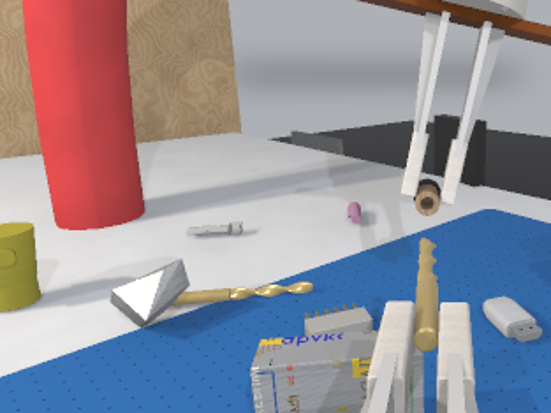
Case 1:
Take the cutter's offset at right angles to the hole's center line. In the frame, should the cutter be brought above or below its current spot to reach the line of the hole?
Above

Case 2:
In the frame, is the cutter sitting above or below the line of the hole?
Below

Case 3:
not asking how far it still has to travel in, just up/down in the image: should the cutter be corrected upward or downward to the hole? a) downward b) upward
b
